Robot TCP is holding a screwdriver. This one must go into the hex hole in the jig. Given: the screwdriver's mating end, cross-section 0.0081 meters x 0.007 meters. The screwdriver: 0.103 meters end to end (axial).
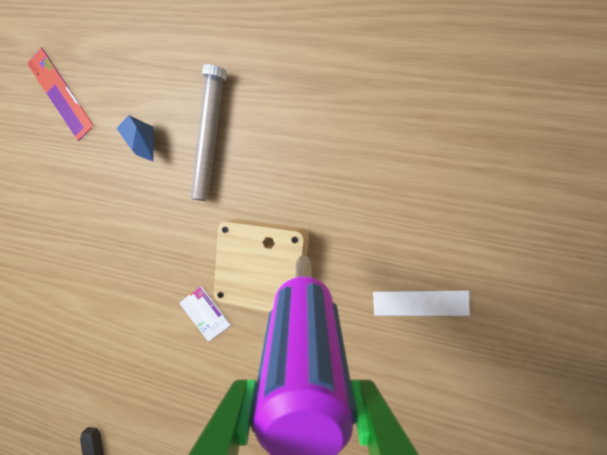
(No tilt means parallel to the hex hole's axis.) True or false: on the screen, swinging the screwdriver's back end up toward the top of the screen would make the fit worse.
False
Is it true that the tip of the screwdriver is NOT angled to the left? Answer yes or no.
no
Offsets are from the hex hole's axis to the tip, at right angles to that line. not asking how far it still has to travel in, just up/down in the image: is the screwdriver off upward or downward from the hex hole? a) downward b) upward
a
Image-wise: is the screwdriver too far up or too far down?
Too far down
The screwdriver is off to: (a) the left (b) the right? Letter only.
b
